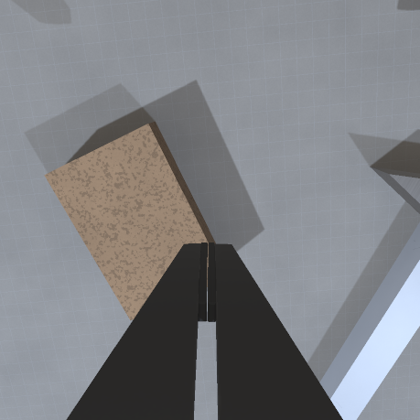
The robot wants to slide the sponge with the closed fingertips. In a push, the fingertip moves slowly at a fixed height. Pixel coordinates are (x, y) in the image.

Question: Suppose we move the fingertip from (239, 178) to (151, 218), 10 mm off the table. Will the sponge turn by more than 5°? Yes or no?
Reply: No
